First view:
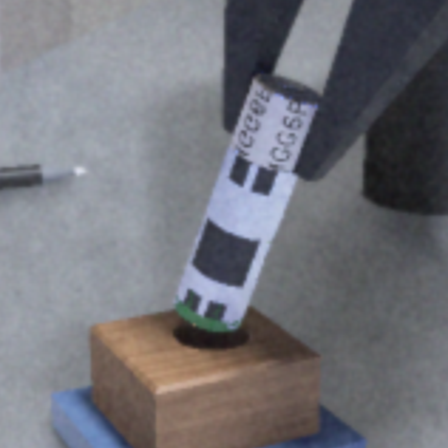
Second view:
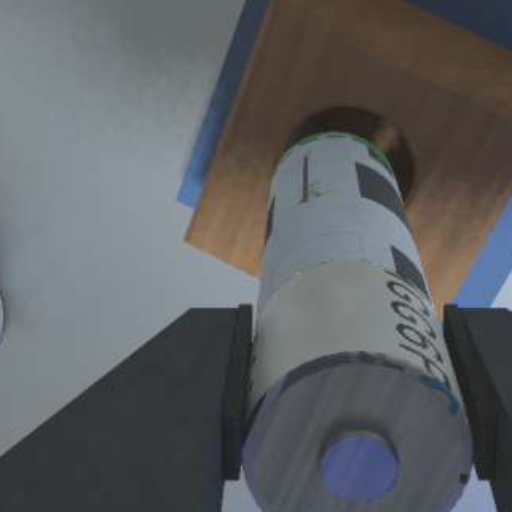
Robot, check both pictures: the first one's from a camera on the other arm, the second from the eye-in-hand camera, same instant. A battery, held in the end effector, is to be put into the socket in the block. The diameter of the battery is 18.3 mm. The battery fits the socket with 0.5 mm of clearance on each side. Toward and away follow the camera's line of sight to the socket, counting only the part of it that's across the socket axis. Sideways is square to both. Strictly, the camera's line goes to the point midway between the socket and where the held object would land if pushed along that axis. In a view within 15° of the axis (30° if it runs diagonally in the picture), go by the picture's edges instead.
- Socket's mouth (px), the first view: (212, 333)
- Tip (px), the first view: (206, 313)
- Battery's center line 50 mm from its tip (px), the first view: (270, 143)
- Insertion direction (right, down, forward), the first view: [-0.02, 0.97, 0.25]
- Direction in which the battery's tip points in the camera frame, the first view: [-0.34, 0.89, 0.31]
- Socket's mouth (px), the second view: (349, 168)
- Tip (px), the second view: (333, 191)
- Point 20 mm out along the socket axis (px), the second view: (311, 231)
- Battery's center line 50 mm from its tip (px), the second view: (348, 363)
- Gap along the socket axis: 6 mm
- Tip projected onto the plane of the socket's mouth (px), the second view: (343, 174)
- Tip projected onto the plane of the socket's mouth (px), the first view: (206, 333)
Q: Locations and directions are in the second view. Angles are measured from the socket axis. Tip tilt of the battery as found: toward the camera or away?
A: As found, the tip is tilted 15.4° away from the camera.
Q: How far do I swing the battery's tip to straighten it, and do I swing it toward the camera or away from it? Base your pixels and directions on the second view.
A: 15.4°, toward the camera
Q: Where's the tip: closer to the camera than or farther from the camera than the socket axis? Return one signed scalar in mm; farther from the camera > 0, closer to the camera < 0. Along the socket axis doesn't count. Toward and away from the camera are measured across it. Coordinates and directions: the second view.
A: 1
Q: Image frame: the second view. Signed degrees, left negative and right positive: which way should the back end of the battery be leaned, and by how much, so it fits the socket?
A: -11.2°
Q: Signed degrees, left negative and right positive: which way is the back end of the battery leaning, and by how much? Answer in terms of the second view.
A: +11.2°
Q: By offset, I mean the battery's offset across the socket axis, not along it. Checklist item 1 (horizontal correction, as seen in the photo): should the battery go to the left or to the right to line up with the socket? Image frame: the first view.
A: Right
